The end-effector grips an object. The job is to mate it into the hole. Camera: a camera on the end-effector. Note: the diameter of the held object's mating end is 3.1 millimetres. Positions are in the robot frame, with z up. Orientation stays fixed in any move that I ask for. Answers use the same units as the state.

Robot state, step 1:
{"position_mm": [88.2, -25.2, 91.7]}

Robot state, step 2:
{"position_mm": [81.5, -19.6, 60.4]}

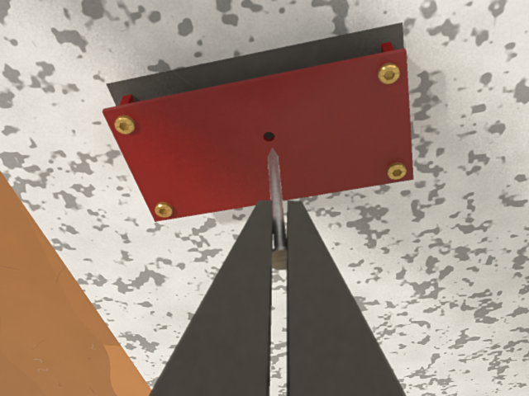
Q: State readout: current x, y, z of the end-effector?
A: [81.5, -19.6, 60.4]
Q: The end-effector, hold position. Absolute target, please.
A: [81.5, -19.6, 60.4]
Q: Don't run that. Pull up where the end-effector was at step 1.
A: [88.2, -25.2, 91.7]
